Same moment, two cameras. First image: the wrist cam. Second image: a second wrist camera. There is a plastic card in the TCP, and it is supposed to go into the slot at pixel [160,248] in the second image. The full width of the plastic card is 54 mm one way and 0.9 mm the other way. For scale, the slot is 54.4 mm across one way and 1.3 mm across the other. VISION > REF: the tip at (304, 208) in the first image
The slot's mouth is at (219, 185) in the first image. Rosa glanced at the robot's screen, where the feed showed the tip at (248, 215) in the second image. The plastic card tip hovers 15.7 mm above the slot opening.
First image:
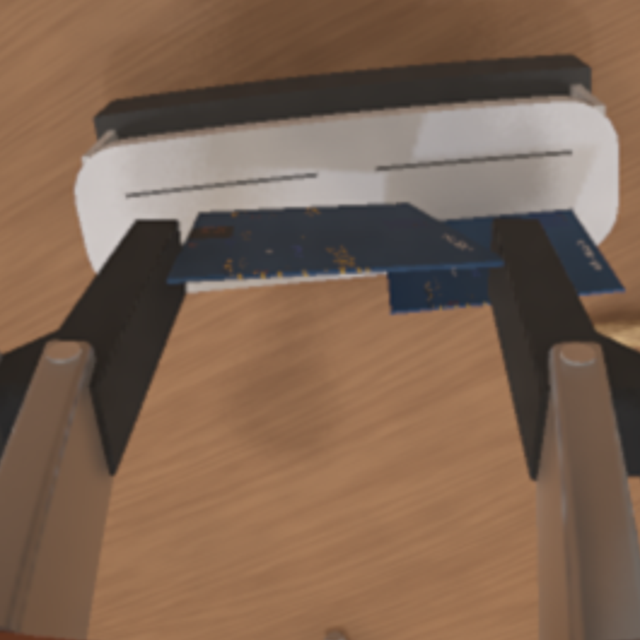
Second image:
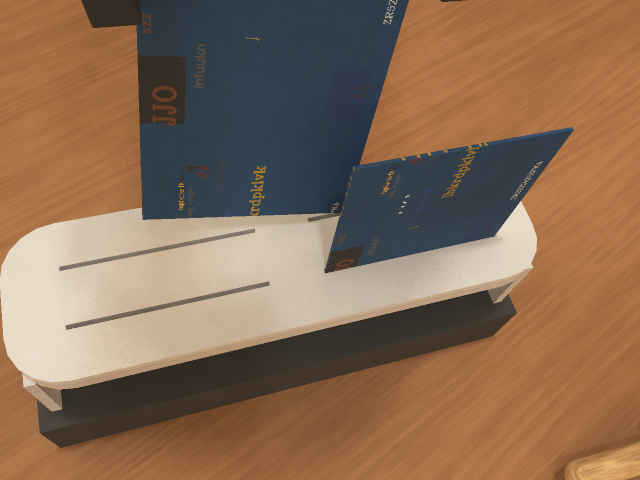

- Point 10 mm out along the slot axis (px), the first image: (213, 197)
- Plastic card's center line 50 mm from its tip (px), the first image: (321, 237)
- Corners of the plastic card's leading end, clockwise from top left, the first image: (204, 211), (402, 202), (402, 205), (204, 214)
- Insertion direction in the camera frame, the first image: [-0.03, -0.42, 0.91]
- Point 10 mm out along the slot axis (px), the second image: (156, 231)
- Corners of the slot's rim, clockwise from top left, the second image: (62, 266), (251, 229), (252, 232), (63, 270)
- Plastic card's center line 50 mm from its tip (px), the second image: (272, 46)
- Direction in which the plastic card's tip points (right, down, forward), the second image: [-0.18, 0.67, 0.72]
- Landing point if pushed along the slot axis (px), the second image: (247, 243)
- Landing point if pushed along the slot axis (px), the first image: (307, 188)
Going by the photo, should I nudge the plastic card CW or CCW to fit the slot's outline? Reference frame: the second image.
Nudge it 5° CCW.
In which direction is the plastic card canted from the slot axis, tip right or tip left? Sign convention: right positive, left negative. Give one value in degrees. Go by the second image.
-7
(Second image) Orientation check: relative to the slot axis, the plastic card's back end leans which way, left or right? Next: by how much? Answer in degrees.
Right, 7 degrees
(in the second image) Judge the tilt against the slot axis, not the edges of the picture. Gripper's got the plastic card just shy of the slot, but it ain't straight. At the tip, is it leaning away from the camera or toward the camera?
Toward
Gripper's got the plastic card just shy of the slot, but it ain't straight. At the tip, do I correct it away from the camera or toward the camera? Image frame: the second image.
Away
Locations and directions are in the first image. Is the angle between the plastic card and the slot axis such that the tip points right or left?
Left
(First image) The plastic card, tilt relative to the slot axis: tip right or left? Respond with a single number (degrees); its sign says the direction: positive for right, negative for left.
-2
